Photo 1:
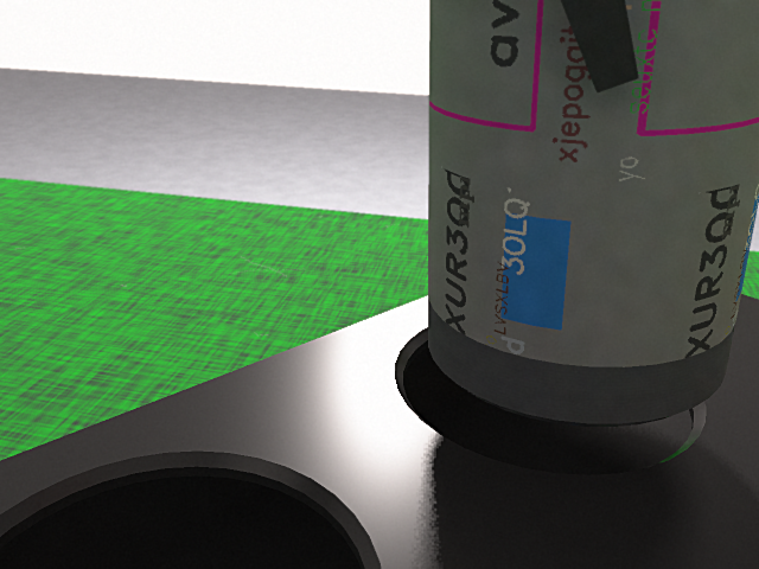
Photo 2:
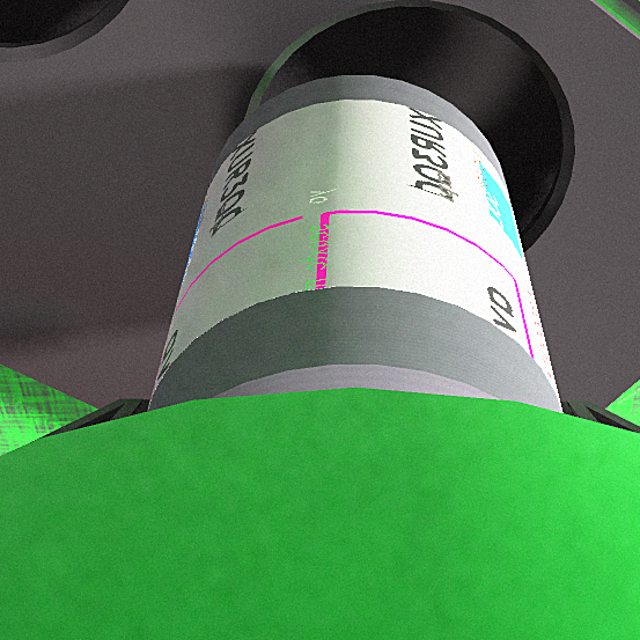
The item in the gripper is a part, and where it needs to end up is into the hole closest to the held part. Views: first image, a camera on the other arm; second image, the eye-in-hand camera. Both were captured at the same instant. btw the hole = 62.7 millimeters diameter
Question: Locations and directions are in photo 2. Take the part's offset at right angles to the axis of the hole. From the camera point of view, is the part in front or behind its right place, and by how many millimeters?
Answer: Behind, 3 mm
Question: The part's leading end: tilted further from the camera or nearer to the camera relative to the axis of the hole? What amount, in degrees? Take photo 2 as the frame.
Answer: 3° further
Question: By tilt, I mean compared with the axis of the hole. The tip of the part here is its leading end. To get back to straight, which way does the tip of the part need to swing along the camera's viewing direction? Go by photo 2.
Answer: Toward the camera
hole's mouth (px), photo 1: (544,377)
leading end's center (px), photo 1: (569,350)
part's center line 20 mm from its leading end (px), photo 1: (577,258)
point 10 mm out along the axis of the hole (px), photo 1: (550,337)
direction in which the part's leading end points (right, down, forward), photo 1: [0.03, 0.92, 0.40]
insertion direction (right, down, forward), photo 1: [-0.02, 0.91, 0.41]
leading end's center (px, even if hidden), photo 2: (358,213)
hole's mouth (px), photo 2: (408,164)
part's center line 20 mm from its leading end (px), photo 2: (358,269)
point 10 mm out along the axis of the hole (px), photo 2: (409,190)
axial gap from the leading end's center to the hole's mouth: 13 mm
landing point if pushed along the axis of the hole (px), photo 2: (358,179)
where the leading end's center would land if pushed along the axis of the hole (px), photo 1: (561,403)
